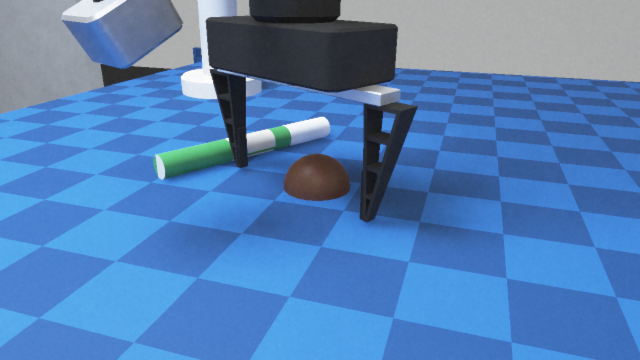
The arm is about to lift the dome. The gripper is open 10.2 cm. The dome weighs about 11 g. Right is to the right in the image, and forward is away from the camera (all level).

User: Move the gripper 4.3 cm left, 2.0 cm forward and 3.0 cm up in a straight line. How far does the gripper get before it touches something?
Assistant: About 1.2 cm
